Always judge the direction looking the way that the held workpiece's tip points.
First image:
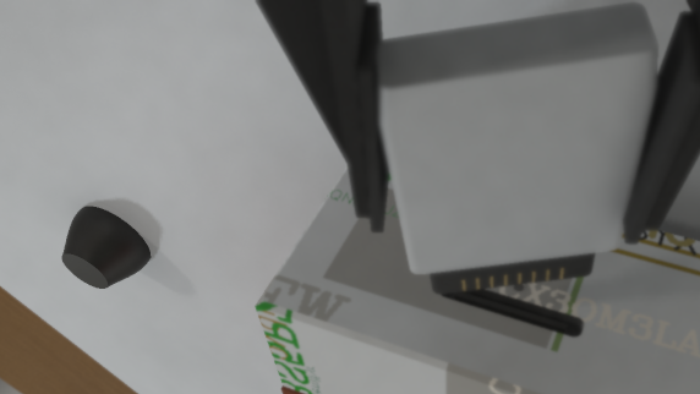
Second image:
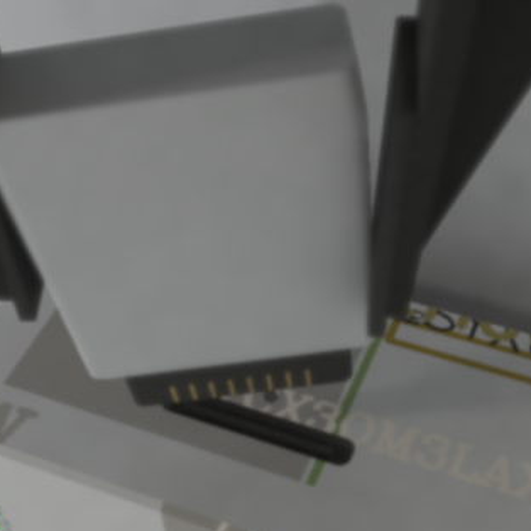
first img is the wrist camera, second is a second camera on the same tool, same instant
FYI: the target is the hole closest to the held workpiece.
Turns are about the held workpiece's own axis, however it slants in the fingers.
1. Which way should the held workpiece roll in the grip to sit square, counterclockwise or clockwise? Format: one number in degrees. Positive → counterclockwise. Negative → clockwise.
-8
